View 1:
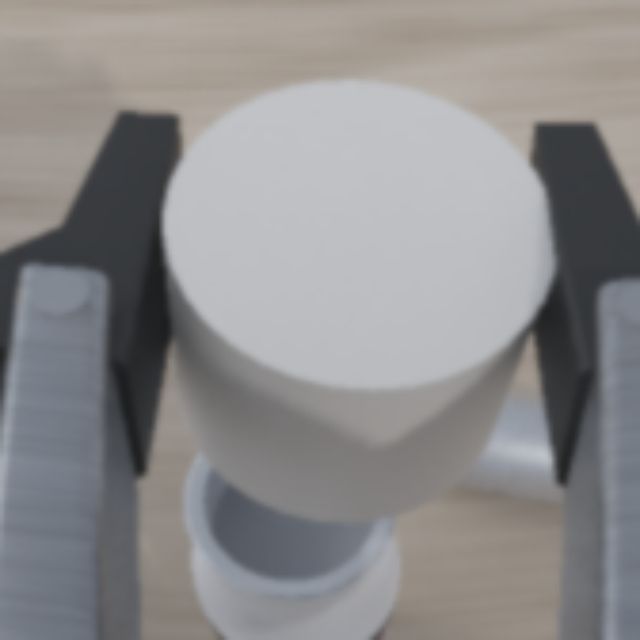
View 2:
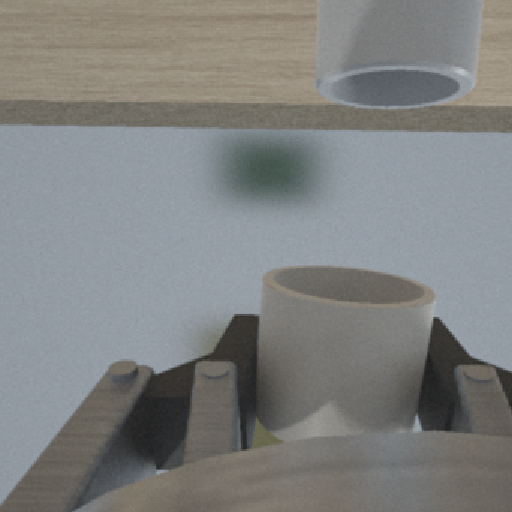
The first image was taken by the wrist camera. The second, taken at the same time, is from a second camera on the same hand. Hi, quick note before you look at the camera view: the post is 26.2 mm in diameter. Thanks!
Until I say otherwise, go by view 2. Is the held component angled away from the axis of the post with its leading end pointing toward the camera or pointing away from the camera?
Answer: toward
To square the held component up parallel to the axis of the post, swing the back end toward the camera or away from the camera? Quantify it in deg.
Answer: 6° toward
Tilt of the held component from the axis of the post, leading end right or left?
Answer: right
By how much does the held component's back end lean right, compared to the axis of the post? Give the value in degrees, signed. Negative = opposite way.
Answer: -4
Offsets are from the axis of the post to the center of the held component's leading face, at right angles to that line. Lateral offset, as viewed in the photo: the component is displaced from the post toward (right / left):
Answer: Left
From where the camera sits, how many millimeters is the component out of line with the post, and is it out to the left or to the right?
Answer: 6 mm, to the left
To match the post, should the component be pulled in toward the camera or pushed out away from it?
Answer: Pulled in
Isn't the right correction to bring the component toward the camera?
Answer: Yes
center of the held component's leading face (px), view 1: (339, 378)
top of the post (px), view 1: (290, 500)
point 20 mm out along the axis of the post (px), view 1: (285, 448)
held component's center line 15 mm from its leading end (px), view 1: (351, 298)
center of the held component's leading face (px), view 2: (348, 282)
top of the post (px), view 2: (392, 90)
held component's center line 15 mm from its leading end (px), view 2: (339, 356)
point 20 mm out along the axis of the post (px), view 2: (385, 212)
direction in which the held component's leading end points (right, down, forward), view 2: [0.08, -0.95, -0.30]
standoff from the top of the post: 33 mm
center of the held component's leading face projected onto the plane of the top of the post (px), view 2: (357, 94)
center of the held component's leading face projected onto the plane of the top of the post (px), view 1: (336, 479)
